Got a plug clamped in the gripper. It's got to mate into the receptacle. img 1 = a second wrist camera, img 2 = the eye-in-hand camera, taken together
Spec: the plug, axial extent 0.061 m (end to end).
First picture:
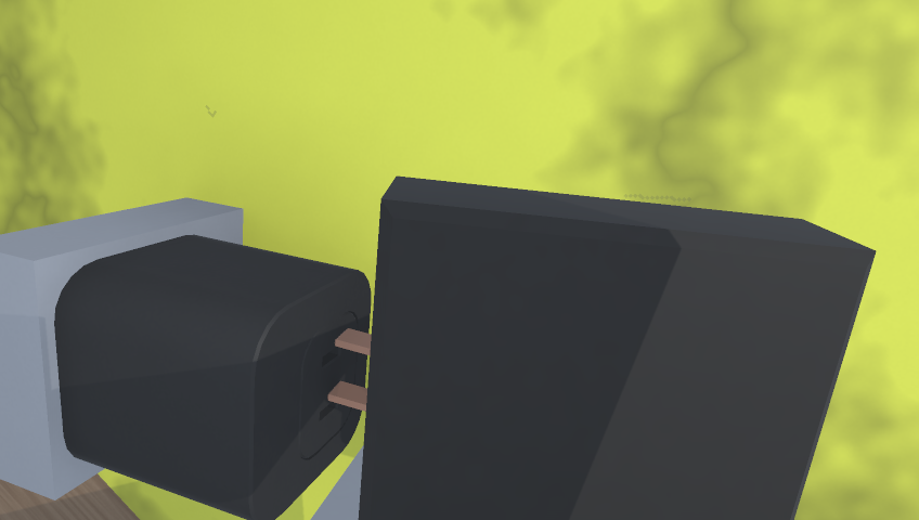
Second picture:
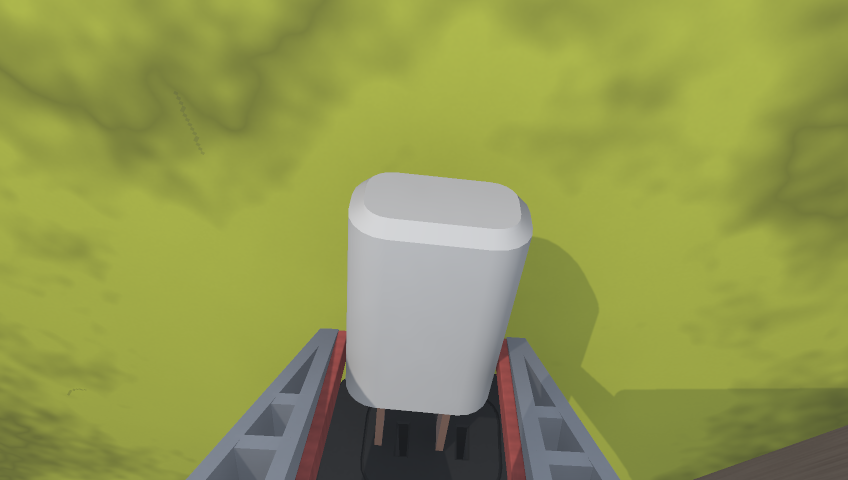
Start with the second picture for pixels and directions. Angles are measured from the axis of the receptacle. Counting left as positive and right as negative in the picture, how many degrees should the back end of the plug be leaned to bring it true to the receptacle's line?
5°
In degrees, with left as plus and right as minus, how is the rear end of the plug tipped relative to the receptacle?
-5°
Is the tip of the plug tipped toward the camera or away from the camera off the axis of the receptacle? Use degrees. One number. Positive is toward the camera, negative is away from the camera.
6
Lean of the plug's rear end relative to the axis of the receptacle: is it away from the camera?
Yes
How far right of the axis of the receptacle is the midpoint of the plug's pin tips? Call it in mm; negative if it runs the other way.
-4.8
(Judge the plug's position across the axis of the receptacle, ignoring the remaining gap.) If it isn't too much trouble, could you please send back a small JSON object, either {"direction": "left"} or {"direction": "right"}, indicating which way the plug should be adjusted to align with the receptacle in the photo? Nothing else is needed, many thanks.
{"direction": "right"}
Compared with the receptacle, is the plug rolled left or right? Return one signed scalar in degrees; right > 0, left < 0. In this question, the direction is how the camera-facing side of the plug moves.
0
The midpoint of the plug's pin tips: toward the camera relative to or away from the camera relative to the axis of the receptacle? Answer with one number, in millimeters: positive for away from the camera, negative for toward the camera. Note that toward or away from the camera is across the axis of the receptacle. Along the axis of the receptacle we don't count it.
0.5
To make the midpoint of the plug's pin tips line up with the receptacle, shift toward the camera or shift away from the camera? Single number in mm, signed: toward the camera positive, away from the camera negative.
0.5
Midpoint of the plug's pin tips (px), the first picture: (336, 363)
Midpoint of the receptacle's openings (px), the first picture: (330, 383)
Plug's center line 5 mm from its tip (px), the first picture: (358, 369)
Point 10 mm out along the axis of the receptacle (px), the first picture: (372, 395)
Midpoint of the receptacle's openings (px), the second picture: (432, 440)
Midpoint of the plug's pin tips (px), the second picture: (409, 435)
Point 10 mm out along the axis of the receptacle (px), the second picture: (433, 417)
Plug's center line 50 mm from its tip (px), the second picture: (434, 257)
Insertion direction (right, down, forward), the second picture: [-0.01, 0.70, 0.71]
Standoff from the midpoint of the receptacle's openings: 1.0 mm
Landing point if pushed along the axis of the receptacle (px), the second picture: (409, 437)
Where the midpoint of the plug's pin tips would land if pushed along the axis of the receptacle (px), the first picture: (332, 362)
